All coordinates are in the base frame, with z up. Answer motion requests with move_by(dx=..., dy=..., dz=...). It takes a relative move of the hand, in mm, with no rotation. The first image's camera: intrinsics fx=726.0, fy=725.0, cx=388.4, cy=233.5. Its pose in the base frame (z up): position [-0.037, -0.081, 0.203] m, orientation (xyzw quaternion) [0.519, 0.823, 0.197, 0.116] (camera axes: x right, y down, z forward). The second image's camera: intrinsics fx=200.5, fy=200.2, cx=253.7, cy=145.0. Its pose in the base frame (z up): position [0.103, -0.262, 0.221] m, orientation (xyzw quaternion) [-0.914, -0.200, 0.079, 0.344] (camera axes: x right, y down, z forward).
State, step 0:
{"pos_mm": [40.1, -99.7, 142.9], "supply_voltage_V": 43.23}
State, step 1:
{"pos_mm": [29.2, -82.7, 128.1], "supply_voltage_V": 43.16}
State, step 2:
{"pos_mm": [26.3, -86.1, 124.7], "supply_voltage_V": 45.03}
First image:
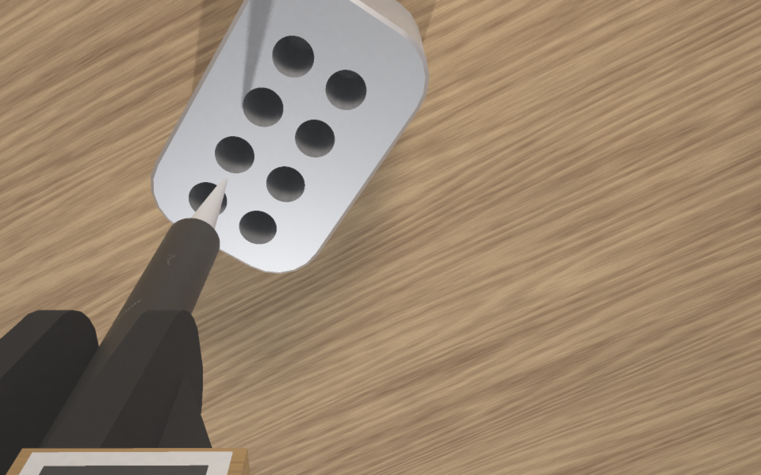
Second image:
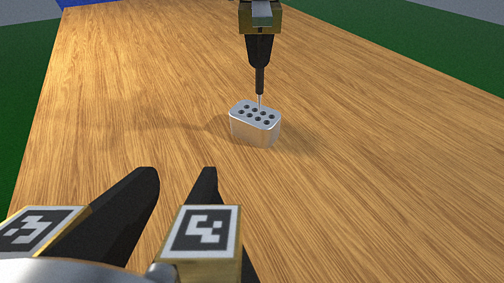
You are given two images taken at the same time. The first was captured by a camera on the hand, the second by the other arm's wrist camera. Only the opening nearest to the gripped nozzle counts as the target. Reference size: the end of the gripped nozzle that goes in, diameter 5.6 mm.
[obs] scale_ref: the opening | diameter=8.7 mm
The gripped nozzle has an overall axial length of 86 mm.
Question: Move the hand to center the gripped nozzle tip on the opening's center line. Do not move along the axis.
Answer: move_by(dx=-1.3, dy=-0.5, dz=0.0)
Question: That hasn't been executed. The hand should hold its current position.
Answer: move_by(dx=0.0, dy=0.0, dz=0.0)
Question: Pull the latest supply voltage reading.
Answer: 45.03 V
